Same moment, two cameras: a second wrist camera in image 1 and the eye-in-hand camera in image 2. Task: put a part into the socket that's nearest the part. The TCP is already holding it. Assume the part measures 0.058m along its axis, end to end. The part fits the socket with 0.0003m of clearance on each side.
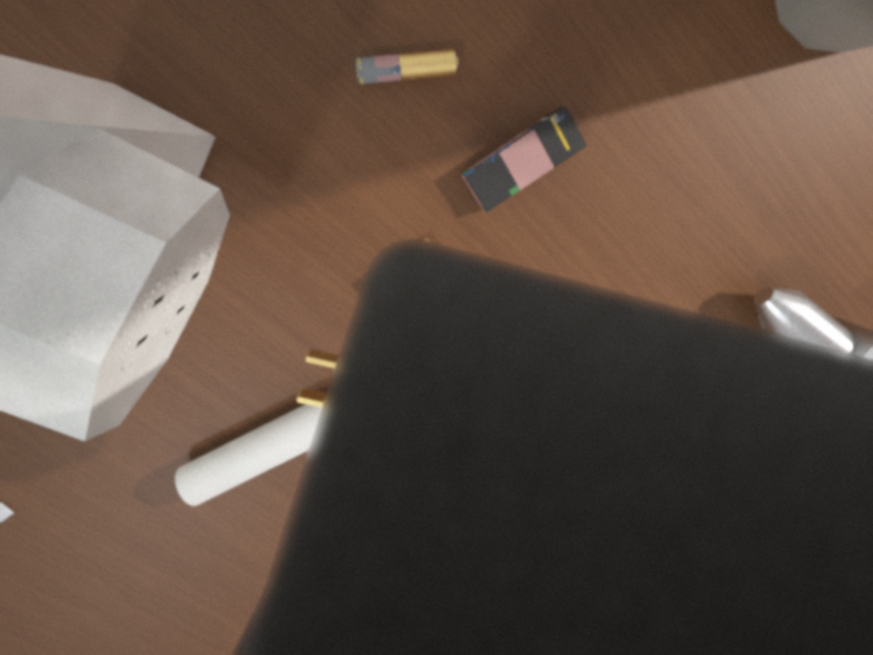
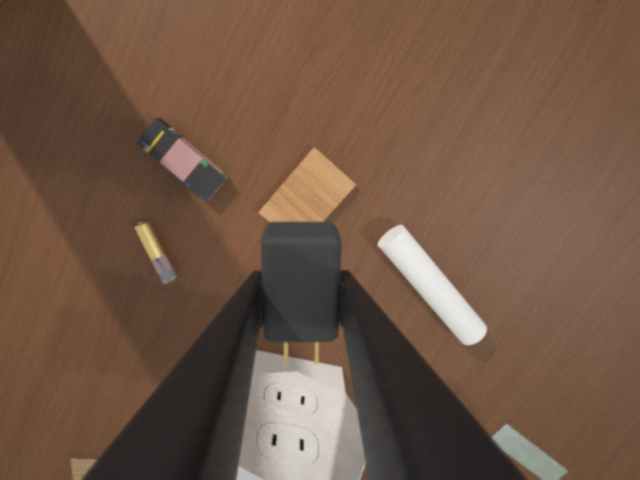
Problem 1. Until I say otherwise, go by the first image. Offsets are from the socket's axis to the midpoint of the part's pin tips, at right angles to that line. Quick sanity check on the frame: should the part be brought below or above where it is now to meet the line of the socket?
Below

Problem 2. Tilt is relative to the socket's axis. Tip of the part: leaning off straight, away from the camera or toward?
Away

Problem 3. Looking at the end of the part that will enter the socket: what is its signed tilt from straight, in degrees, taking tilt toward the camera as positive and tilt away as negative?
-8°

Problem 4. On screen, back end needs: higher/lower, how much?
Lower, 11°

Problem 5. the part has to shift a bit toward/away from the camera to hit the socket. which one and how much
away, 2.7 mm
